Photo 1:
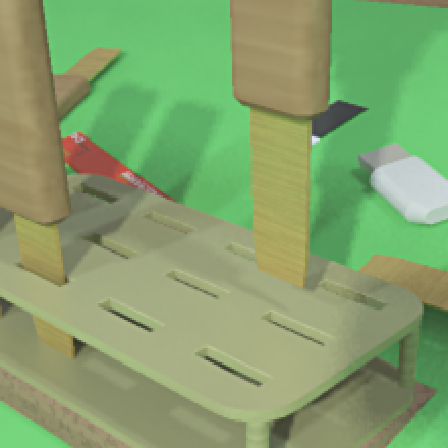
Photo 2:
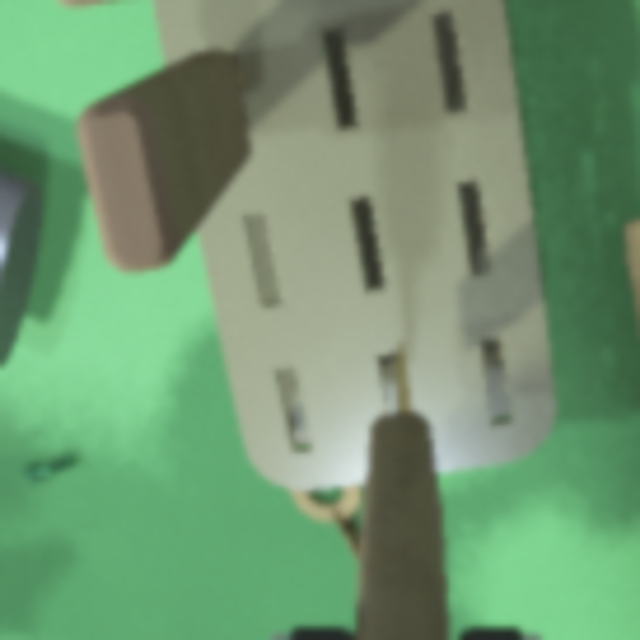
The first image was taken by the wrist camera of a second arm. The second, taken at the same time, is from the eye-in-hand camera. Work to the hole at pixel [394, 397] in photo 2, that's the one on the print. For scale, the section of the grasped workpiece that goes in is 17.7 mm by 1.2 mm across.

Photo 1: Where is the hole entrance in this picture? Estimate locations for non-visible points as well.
[295, 326]

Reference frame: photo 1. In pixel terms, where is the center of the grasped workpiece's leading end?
[280, 278]

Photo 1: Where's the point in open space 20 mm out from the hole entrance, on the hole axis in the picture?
[296, 254]

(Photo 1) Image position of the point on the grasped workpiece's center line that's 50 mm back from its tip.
[280, 77]

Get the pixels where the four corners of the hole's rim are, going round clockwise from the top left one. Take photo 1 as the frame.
[259, 316], [270, 310], [334, 337], [322, 344]

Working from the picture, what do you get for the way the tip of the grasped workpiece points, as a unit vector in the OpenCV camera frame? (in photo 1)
[-0.03, 0.85, 0.53]

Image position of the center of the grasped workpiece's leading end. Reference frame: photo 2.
[406, 374]

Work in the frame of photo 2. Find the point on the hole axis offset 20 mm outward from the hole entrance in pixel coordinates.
[393, 435]

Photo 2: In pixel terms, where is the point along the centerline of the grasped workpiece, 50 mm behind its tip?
[406, 487]

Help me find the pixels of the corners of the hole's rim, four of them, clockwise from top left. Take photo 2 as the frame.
[377, 355], [397, 353], [411, 437], [392, 439]

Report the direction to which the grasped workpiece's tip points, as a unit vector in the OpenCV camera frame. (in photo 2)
[0.00, -0.25, 0.97]

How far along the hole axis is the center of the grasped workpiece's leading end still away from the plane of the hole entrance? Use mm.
9.1 mm

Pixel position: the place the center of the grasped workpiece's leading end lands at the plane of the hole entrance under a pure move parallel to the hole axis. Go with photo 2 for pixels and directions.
[406, 359]

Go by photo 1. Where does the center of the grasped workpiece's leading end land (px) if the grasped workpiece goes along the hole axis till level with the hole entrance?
[280, 309]

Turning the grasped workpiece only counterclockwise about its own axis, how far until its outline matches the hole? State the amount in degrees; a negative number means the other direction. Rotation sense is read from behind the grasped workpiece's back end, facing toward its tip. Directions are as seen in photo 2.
1

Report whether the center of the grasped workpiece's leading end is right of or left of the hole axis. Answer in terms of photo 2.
Right

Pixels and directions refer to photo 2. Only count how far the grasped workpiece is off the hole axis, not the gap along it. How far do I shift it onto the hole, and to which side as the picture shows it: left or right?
2.5 mm to the left

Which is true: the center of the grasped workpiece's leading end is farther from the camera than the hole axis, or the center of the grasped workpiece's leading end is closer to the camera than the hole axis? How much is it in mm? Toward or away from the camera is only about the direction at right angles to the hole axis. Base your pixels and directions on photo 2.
Closer, 9.2 mm

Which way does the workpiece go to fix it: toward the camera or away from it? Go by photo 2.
Away from the camera, 9.2 mm.

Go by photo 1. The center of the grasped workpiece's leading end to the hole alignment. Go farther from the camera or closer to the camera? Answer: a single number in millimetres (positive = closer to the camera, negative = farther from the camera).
8.7

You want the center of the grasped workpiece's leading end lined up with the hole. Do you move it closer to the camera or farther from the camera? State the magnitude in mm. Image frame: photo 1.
Closer, 8.7 mm

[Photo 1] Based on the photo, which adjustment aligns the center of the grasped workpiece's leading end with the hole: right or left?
Right

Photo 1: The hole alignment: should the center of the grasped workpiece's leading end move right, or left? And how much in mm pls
Right, 4.0 mm
